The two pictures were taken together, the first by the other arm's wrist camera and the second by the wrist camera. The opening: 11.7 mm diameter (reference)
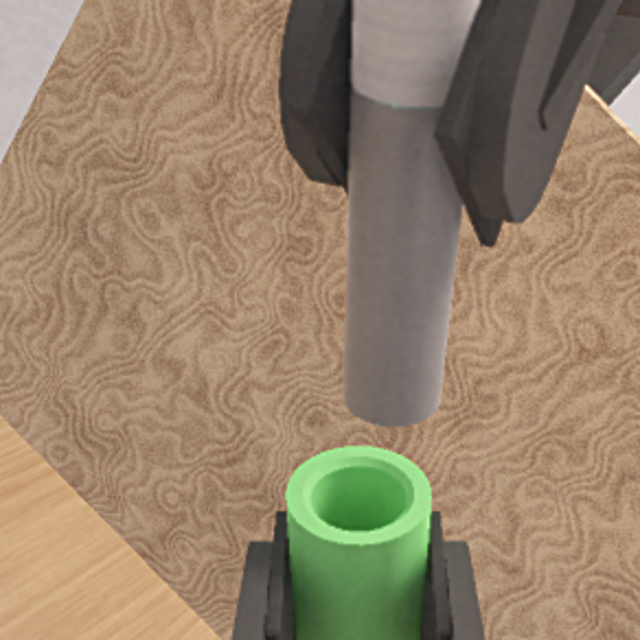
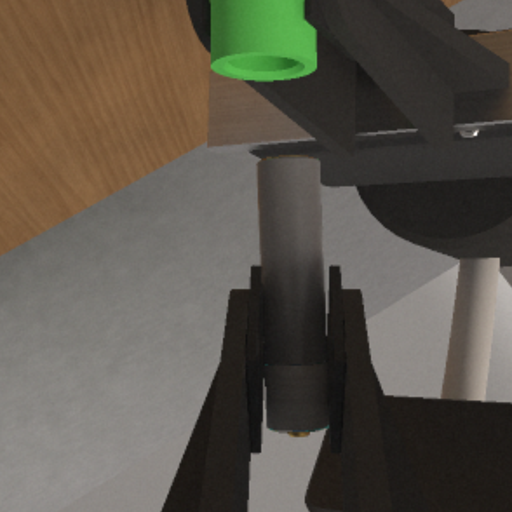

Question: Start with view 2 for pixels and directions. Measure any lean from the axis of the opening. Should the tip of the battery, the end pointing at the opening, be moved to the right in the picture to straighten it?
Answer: Yes
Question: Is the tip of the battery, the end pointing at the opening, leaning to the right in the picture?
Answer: No
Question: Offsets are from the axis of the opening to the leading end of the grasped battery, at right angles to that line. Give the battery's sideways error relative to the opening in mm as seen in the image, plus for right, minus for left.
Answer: +3.8 mm
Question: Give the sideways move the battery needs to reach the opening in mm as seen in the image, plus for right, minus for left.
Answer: -3.8 mm
